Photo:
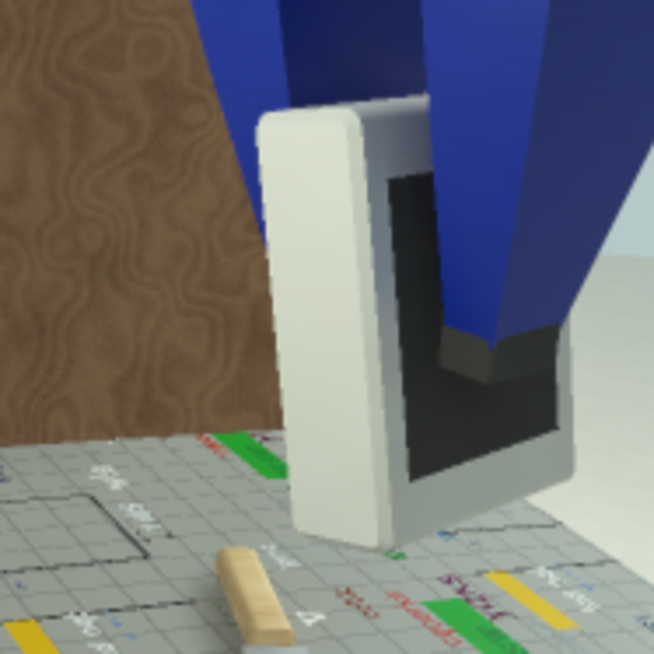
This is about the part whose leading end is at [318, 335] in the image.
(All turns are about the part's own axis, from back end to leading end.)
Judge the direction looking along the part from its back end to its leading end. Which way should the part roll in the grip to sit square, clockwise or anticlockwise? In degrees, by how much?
12 deg anticlockwise
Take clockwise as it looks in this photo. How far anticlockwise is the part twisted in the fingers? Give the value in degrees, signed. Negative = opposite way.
12
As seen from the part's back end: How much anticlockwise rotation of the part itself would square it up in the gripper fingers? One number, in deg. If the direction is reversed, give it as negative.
12
